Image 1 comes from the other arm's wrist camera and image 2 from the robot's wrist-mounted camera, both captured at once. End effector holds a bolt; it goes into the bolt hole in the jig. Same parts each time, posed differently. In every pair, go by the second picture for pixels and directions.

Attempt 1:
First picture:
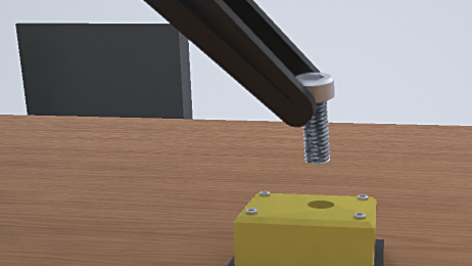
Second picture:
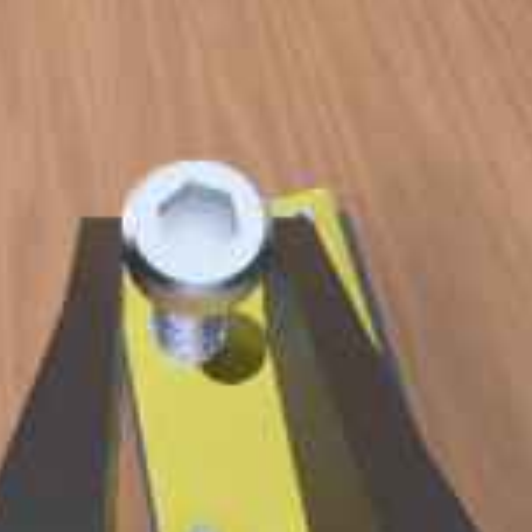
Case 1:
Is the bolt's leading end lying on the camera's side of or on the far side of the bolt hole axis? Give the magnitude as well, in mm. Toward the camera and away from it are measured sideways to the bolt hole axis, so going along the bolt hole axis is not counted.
camera's side, 1.1 mm

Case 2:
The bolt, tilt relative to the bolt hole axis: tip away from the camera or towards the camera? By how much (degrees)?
away, 4°

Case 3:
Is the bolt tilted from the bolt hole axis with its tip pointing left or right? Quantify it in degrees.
left, 10°

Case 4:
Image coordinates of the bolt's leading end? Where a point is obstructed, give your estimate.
x=187, y=326

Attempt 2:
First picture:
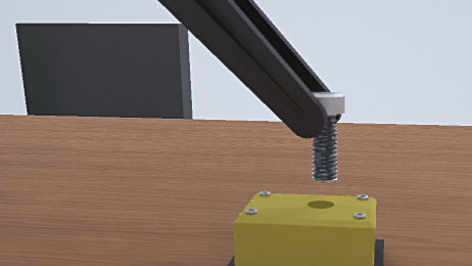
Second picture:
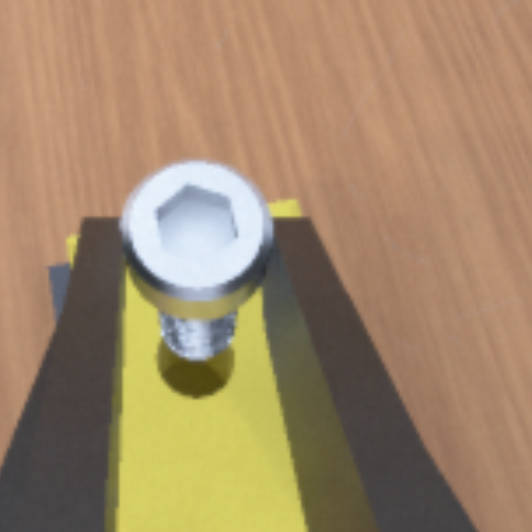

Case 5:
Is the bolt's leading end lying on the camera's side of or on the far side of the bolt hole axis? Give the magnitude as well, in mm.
far side, 1.6 mm

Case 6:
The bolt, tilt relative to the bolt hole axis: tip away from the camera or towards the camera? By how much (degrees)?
away, 2°

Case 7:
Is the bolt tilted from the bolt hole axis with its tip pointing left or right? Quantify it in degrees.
right, 2°

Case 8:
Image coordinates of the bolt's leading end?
x=197, y=322

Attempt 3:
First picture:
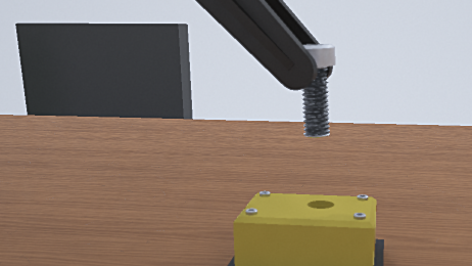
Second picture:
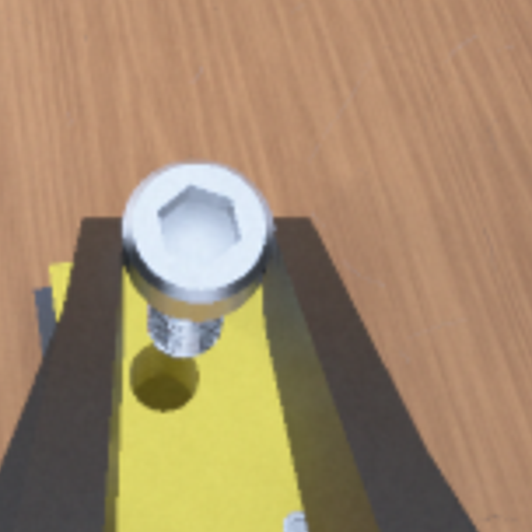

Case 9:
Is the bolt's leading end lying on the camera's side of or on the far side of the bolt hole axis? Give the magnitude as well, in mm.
camera's side, 0.8 mm

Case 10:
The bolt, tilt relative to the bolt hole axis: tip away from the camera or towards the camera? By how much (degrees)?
away, 2°

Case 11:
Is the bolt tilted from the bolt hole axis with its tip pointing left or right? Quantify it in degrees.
left, 1°

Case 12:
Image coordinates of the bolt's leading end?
x=184, y=320
